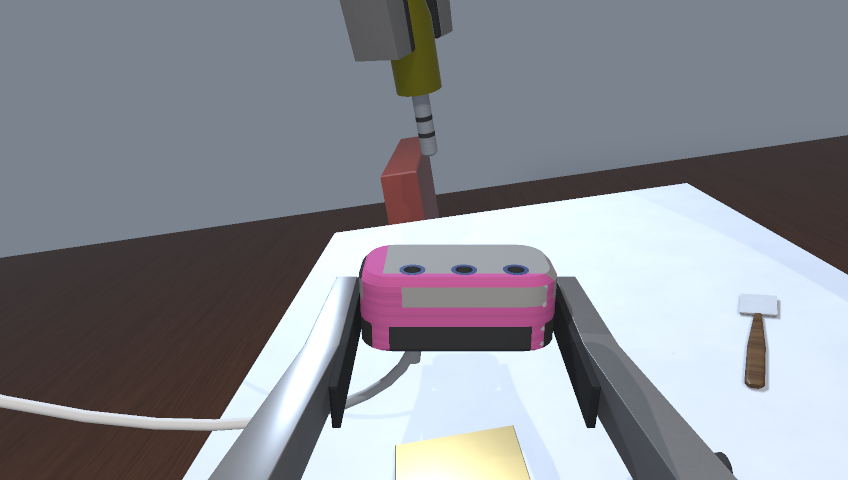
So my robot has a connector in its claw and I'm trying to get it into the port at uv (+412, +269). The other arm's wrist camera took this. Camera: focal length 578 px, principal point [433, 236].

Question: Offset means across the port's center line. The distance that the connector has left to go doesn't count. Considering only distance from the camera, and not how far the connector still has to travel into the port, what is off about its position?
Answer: It is too far from the camera
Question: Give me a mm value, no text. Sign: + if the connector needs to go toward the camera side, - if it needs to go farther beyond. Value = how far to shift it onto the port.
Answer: 2.6
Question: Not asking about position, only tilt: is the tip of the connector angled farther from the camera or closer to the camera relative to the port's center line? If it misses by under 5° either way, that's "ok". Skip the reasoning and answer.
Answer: Farther
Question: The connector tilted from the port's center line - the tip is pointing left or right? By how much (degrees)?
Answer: 9.1° right
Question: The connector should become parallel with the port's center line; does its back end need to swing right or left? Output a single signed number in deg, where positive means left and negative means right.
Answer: -9.1
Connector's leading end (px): [430, 154]
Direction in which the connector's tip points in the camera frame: [0.15, 0.86, 0.48]
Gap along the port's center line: 25.7 mm
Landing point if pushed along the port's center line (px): [430, 265]
